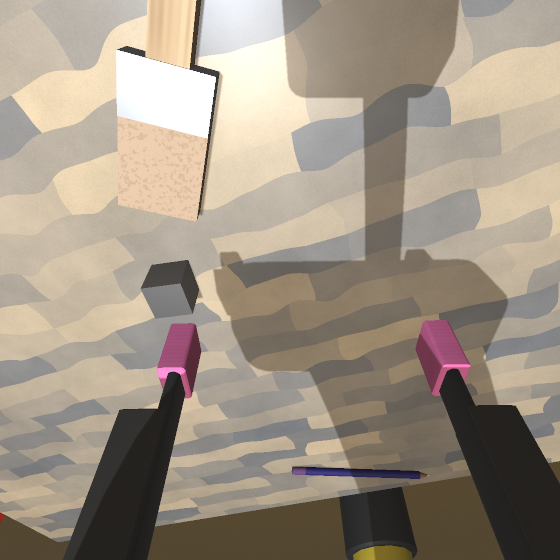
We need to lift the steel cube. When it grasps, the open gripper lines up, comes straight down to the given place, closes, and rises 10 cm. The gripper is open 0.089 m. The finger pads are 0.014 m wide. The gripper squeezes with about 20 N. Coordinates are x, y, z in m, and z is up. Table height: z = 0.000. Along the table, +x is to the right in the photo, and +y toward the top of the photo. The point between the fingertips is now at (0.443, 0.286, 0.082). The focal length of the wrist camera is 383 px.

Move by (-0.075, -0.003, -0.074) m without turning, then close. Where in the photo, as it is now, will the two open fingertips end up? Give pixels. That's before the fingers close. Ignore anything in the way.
(88, 246) and (245, 244)

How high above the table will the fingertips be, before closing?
0.009 m

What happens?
The fingers miss it, and close on air.

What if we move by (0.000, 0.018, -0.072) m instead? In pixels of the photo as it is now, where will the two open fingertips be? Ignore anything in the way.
(217, 215) and (386, 213)

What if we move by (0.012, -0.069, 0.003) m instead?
(238, 436) and (413, 435)

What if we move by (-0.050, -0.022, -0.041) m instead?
(123, 309) and (292, 307)

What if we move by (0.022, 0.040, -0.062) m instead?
(257, 182) and (447, 179)

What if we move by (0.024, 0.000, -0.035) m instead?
(260, 284) and (446, 282)

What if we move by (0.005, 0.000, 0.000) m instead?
(211, 337) and (431, 335)

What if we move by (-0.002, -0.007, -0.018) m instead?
(202, 320) and (398, 317)
